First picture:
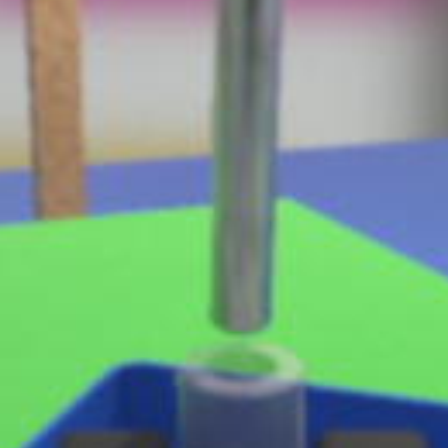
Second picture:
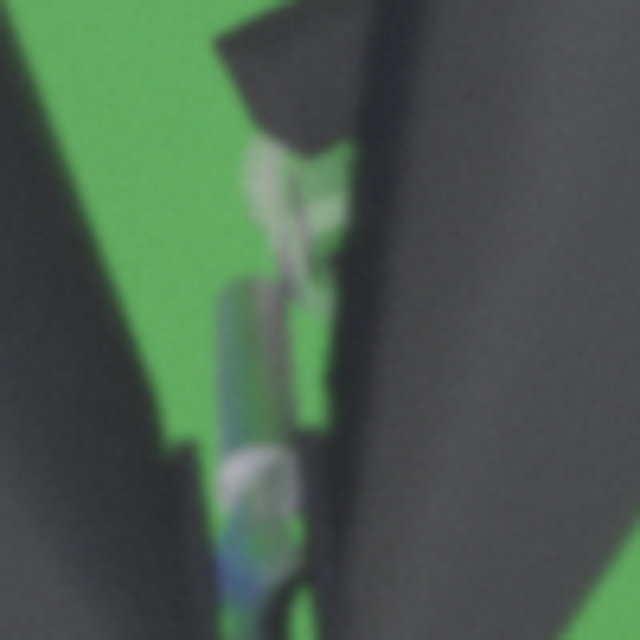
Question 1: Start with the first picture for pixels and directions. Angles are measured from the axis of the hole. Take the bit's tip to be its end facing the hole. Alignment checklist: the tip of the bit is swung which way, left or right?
left

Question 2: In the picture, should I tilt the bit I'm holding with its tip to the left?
No

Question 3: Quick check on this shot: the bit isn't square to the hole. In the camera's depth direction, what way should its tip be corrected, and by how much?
Away from the camera, 2°

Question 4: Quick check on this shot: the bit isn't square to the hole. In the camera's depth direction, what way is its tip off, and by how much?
Toward the camera, 2°

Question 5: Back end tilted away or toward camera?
away

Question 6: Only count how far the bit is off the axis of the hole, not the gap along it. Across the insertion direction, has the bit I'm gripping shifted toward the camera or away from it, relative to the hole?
It has shifted away from the camera.

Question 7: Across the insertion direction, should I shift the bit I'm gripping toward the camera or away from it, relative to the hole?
I should shift it toward the camera.

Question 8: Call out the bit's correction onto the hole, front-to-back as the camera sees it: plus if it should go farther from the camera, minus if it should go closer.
-9.1 mm
